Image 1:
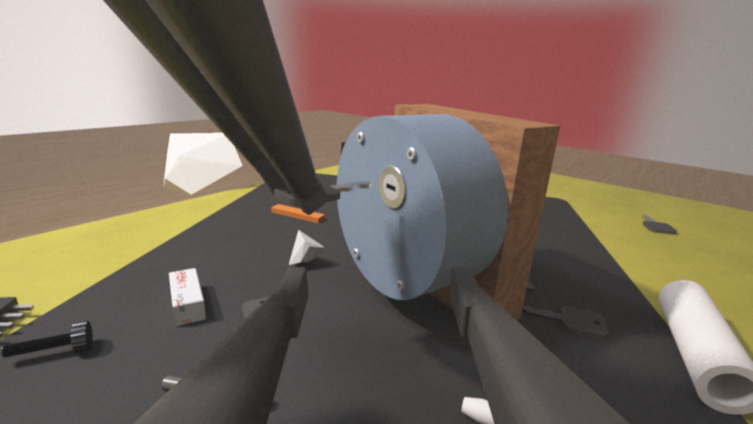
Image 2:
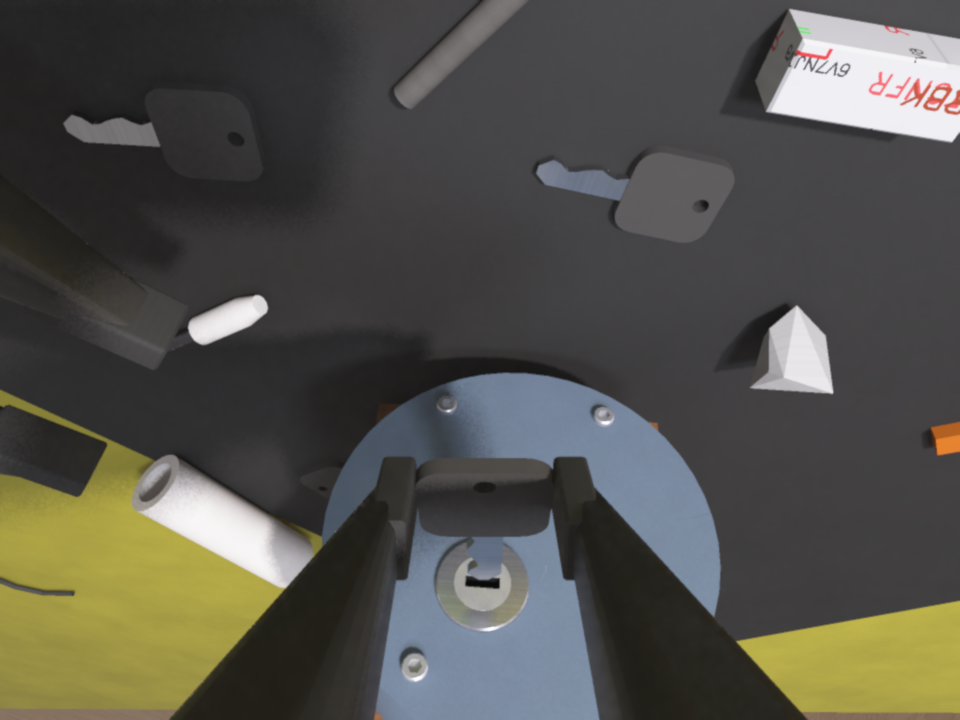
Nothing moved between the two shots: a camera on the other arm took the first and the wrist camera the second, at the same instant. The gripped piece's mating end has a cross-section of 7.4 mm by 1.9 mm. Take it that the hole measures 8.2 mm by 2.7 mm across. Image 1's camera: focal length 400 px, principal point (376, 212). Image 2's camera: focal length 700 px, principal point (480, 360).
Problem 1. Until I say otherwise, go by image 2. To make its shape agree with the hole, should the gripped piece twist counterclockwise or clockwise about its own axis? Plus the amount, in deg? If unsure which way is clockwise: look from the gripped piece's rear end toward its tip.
4° clockwise
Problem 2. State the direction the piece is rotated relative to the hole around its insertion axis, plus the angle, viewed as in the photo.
counterclockwise, 4°
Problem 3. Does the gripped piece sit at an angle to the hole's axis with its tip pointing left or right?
Right
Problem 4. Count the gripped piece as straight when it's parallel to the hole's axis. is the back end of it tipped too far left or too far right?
left
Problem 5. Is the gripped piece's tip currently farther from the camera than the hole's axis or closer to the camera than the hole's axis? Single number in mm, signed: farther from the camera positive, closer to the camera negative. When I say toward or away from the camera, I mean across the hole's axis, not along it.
-3.4
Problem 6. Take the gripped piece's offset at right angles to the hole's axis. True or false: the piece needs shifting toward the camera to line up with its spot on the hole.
False
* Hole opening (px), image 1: (390, 187)
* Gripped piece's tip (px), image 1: (370, 183)
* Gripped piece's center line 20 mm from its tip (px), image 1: (334, 189)
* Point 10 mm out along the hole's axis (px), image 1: (374, 189)
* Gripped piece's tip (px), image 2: (483, 574)
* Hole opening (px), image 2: (482, 582)
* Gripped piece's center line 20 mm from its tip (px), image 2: (484, 534)
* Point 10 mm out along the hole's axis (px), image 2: (483, 565)
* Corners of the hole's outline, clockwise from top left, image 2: (465, 575), (500, 578), (499, 589), (464, 586)
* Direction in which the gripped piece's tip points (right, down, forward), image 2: [0.00, 0.64, 0.77]
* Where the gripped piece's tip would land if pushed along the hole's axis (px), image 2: (482, 596)
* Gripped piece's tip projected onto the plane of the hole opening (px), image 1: (391, 180)
